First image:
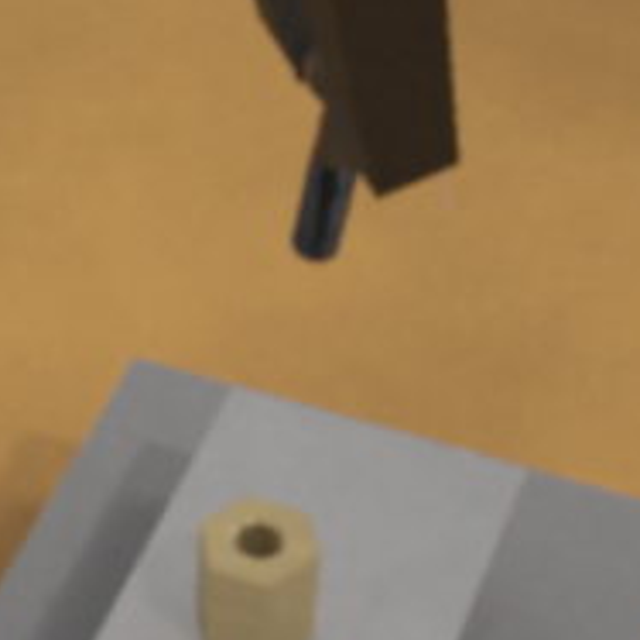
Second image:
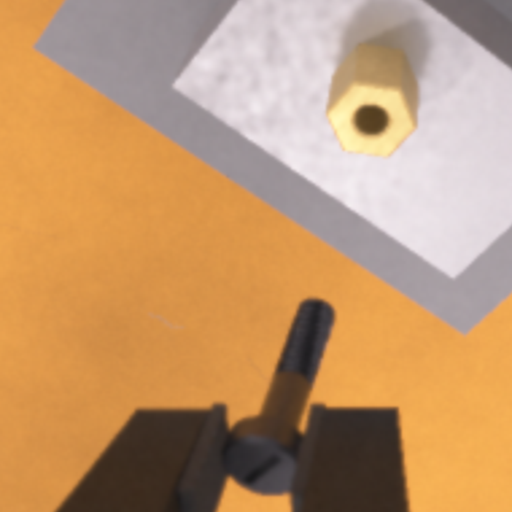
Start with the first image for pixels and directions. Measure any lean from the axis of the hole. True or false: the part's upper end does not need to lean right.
true

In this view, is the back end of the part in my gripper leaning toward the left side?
No

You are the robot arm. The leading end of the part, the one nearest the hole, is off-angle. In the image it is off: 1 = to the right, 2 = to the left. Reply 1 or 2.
2

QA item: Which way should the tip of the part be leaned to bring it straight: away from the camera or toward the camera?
The tip should be leaned 6° toward the camera.

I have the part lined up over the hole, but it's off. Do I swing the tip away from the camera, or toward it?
Toward the camera.

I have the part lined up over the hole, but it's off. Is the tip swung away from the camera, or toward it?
Away from the camera.

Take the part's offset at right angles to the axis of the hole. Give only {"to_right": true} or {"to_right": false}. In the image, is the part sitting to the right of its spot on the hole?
{"to_right": true}

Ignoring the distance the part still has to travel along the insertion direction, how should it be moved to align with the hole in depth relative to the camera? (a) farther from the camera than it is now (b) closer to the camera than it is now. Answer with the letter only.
a

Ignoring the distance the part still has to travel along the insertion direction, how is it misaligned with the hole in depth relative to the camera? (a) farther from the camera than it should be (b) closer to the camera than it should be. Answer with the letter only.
b

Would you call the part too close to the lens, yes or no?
Yes
